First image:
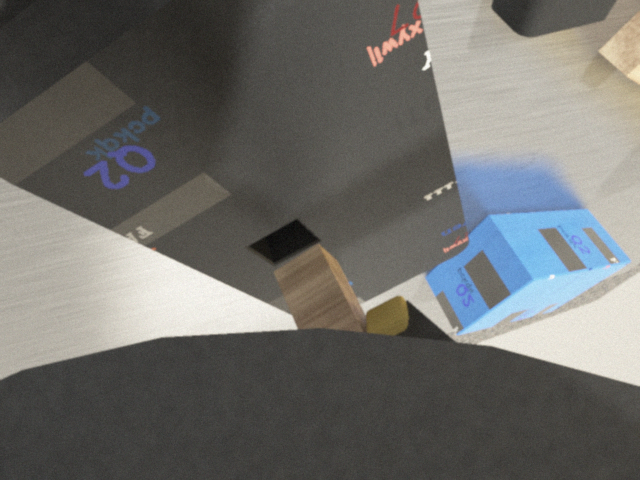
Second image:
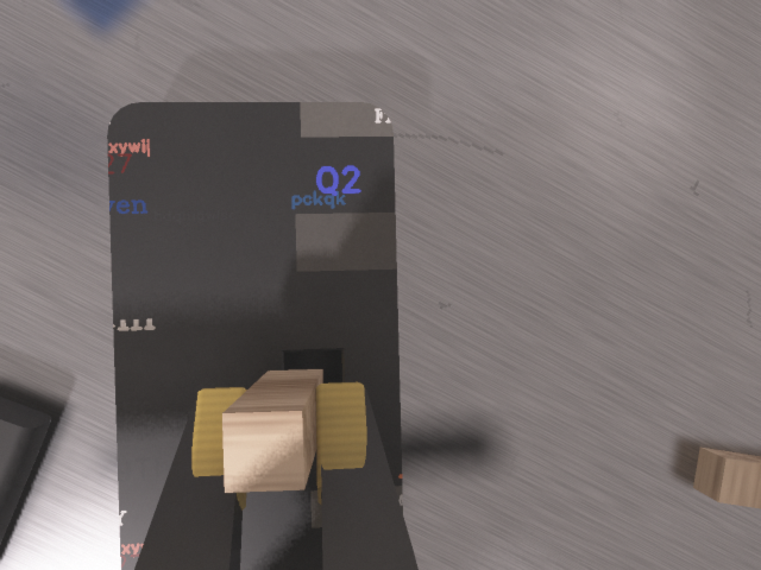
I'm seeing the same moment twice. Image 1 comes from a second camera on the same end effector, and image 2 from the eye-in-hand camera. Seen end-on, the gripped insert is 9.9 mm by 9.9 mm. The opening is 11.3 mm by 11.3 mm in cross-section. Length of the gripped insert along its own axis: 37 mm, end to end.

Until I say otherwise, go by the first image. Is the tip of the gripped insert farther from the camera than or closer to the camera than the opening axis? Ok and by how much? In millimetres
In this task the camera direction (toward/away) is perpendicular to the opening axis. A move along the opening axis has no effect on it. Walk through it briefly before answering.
Tip at (306, 266), opening at (285, 244)
Gap along the axis ≈ 7.8 mm
Pushed straight in, it lands at (294, 234)
Its miss has a component of 6.2 px closer to the camera
Scale that way ≈ 2.5 px/mm
Offset = 6.2 / 2.5 = 2.5 mm
So: 2.5 mm closer
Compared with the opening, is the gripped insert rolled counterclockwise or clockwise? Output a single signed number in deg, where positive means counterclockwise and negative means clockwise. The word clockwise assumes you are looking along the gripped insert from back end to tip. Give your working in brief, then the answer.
Across its tip, its midline runs from (285, 279) to (328, 252)
Matched to the opening, that would run from (285, 279) to (328, 252)
So it's rolled about 0°
So: 0
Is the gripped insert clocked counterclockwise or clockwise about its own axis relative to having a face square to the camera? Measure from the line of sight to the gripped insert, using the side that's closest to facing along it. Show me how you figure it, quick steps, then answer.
Across its tip, its midline runs from (285, 279) to (328, 252)
Square to the camera, that would run from (283, 277) to (329, 255)
So it's rolled about 14° counterclockwise
So: counterclockwise
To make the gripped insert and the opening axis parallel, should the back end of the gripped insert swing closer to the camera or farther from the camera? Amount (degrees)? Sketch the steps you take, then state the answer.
If it were straight, the gripped insert would be seen about 63° from end-on
It's seen about 63° from end-on
Its back end leans 63 - 63 = 0°
So: 0 deg
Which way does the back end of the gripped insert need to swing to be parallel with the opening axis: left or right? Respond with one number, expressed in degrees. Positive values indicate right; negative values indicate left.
-4
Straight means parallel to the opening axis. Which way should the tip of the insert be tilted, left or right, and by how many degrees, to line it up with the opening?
Right, 4 degrees
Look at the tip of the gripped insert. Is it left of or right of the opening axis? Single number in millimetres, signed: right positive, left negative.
2.5
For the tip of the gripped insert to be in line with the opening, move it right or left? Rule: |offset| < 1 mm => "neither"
left
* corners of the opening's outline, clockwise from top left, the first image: (248, 247), (296, 220), (319, 240), (275, 265)
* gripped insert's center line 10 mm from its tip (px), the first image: (327, 310)
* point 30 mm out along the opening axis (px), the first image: (336, 385)
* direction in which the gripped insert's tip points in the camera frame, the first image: [-0.40, -0.77, 0.50]
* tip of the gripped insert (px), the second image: (296, 397)
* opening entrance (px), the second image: (313, 380)
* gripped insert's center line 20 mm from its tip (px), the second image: (281, 421)
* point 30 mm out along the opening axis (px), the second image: (311, 412)
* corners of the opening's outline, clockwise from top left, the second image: (283, 352), (341, 350), (343, 408), (285, 410)
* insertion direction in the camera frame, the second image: [-0.09, -0.01, 1.00]
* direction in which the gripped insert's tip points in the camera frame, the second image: [-0.02, -0.01, 1.00]
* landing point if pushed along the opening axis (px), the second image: (297, 389)
